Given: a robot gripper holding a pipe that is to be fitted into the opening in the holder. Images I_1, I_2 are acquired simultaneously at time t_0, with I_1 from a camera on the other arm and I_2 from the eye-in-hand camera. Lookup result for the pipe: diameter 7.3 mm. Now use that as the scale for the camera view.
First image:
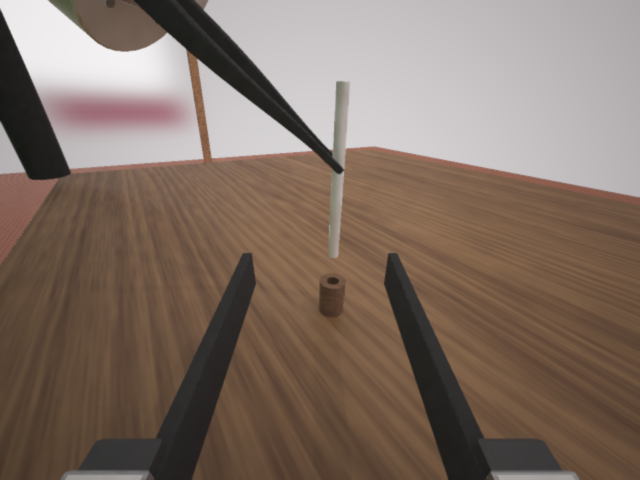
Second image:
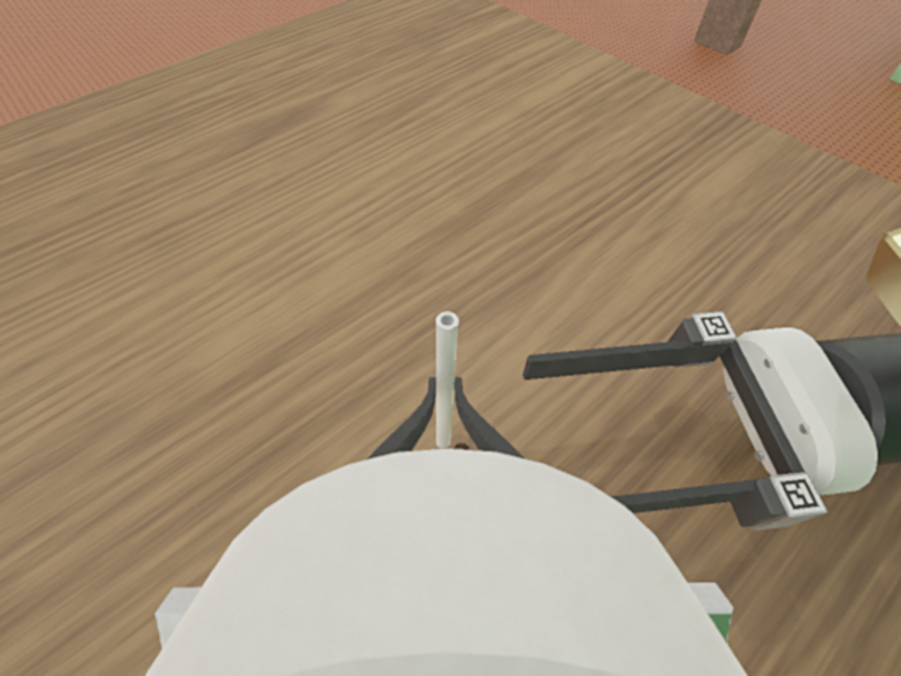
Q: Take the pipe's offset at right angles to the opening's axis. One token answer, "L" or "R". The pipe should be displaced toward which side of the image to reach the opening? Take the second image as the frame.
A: R
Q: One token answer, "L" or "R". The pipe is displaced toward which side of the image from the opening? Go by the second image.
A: L
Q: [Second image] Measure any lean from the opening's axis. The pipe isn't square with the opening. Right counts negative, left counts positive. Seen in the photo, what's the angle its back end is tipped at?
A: -2.8°
